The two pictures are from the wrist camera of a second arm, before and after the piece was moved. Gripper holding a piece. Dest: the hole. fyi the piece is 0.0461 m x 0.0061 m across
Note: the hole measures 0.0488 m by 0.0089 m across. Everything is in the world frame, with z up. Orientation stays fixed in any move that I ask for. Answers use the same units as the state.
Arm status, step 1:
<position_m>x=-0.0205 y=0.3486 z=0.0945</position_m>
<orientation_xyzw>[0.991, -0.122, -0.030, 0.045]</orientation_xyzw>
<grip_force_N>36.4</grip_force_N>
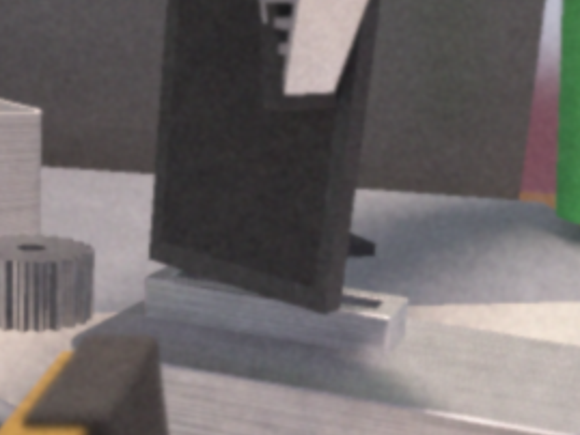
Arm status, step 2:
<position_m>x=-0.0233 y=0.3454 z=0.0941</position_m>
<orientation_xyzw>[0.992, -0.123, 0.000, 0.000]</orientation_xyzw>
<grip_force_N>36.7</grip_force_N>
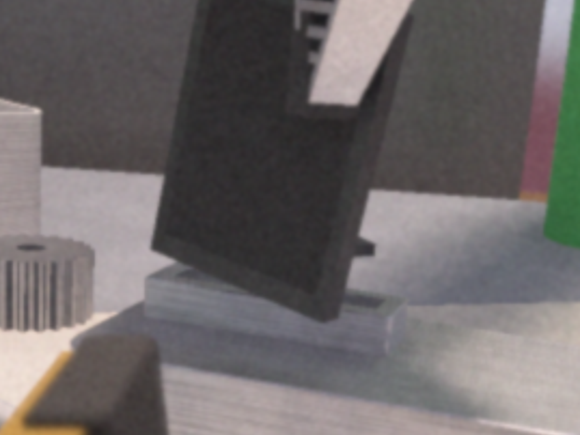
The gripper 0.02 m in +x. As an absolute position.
x=-0.0033 y=0.3454 z=0.0941
